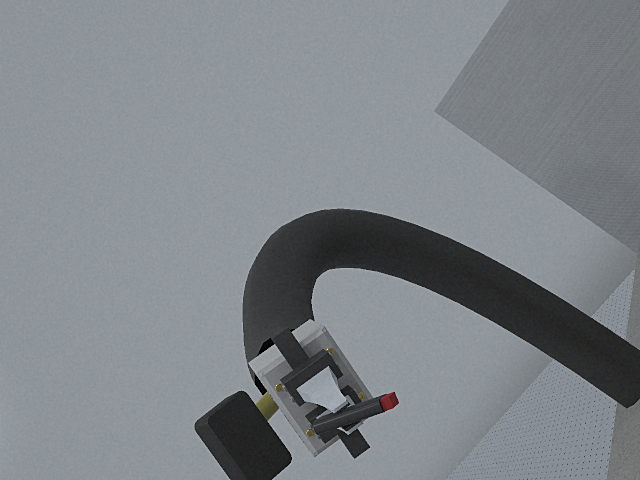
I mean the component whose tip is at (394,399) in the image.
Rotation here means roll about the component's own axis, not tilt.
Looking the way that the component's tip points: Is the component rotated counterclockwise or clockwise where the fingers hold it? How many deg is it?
11° counterclockwise
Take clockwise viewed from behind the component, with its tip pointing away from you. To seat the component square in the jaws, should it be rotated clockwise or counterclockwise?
clockwise
